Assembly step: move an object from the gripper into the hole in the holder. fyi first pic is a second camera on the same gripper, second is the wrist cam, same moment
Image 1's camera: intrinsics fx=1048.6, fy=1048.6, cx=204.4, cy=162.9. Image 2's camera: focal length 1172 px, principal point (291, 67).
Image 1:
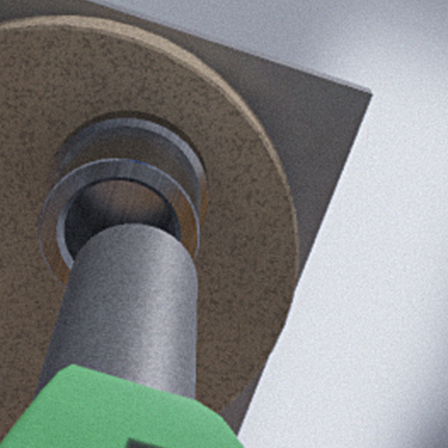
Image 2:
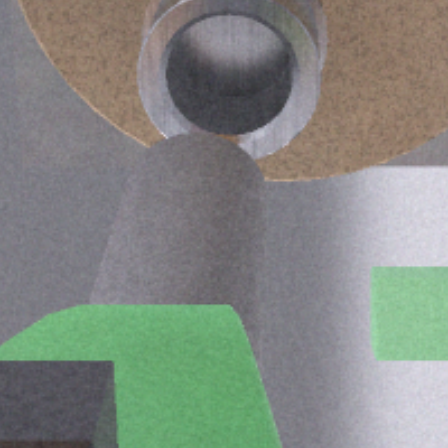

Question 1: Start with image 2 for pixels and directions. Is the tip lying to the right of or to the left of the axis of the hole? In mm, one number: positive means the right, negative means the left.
-2.3
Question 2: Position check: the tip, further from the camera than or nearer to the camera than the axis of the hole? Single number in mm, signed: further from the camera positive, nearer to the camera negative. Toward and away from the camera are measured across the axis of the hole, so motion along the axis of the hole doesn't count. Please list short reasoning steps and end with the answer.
Image 2: tip at (197, 193), hole at (229, 78)
Image 1: tip at (134, 278), hole at (118, 235)
Let g be the gap along the axis, d the offset away from image 2's camera, and s the offset to the right in image 2
s ≈ -2.3 mm
In image 2 it looks 19.9 mm out along the axis: 0.33 g + 0.94 d + 0.01 s = 19.9
In image 1 it looks 7.3 mm out along the axis: 0.39 g - 0.89 d - 0.25 s = 7.3
Solving: g = 36.4 mm, d = 8.4 mm
Answer: 8.4
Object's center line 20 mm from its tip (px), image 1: (126, 328)
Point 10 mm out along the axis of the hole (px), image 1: (115, 253)
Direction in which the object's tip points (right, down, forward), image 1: [0.00, -0.32, 0.95]
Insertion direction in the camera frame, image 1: [0.00, -0.32, 0.95]
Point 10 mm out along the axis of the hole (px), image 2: (226, 96)
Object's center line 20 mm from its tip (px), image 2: (188, 249)
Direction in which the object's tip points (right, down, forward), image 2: [0.00, -0.32, 0.95]
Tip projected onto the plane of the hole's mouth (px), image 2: (211, 116)
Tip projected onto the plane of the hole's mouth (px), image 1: (145, 209)
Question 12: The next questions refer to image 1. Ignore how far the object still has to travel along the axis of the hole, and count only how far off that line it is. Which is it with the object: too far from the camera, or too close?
Too close to the camera, 7.3 mm.
